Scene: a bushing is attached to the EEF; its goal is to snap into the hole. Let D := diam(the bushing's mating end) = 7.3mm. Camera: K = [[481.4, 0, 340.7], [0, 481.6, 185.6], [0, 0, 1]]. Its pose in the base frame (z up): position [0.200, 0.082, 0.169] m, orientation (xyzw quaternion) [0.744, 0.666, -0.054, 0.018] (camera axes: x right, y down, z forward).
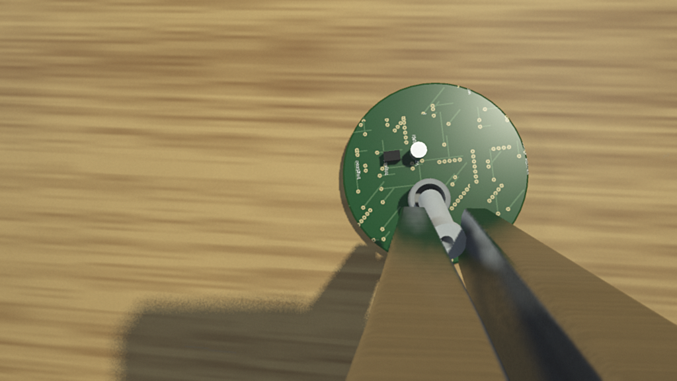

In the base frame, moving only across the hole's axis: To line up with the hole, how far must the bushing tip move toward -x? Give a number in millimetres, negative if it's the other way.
0.6
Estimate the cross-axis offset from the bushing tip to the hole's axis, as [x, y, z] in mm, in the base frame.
[-0.6, 0.1, 0.0]
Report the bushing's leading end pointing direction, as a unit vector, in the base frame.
[-0.36, -0.02, -0.93]
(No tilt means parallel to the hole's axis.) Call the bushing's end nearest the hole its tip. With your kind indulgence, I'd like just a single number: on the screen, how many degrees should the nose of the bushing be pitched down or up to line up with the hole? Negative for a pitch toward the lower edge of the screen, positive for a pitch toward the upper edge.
-21°
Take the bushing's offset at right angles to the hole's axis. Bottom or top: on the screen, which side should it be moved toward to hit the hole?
top
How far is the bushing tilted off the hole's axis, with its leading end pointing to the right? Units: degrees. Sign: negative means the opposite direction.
-3
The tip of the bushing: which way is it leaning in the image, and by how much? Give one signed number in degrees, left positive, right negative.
3°
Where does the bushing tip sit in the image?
(430, 200)
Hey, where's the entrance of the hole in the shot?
(429, 198)
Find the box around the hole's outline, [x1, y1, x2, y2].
[414, 183, 445, 214]
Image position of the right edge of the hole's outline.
(445, 198)
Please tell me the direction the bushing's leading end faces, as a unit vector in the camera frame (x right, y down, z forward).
[0.04, -0.32, 0.95]
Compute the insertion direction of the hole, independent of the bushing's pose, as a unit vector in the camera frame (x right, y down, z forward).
[0.10, 0.05, 0.99]
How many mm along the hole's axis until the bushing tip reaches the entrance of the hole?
Unclear from nearly end-on: probably 0 to 13 mm. A look from the side would settle it.
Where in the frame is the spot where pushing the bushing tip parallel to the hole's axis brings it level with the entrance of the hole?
(429, 200)
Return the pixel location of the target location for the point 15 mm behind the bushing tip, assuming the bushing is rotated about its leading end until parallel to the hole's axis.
(434, 200)
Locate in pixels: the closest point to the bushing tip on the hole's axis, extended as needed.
(430, 198)
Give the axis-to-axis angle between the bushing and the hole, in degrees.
21°
